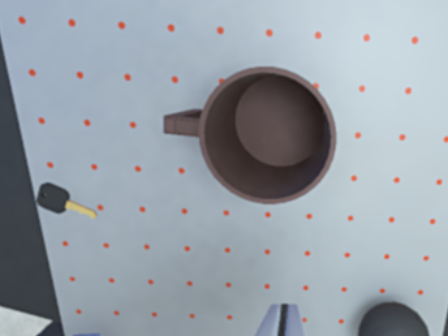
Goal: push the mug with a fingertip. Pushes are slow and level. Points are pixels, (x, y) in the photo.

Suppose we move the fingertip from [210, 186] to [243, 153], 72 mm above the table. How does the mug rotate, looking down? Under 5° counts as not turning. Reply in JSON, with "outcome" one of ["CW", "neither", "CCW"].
{"outcome": "neither"}
